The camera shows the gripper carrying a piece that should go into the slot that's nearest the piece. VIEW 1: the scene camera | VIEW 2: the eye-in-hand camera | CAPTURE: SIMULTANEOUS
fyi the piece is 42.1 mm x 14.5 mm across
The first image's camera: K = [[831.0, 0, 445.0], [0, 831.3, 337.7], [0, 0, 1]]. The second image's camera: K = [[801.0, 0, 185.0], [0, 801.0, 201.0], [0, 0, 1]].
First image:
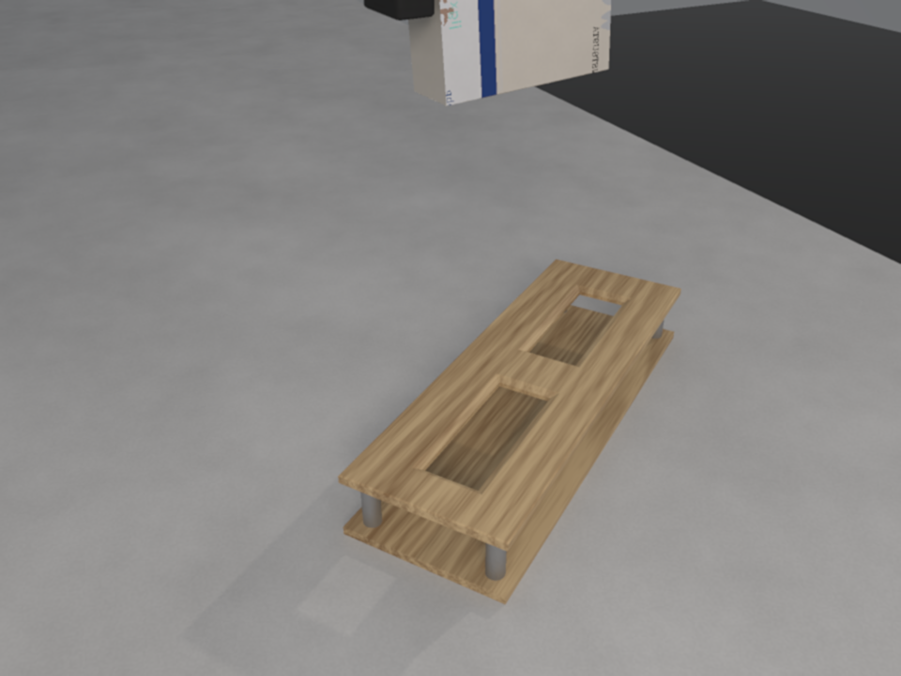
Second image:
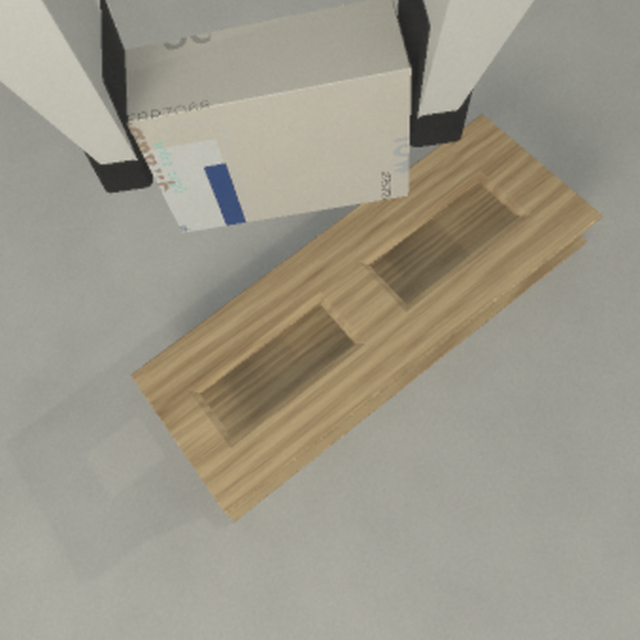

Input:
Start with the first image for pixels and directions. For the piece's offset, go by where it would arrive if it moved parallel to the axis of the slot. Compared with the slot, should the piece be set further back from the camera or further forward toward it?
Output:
Further forward
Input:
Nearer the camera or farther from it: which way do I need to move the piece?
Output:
Nearer the camera.
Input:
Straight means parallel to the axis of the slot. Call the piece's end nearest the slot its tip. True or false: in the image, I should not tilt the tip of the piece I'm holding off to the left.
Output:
False
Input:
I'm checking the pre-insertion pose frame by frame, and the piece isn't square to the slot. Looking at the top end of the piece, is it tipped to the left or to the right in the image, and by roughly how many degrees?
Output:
To the left, about 3°
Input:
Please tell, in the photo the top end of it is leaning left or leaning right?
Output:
left
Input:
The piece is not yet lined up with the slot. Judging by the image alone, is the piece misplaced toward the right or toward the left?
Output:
Toward the right
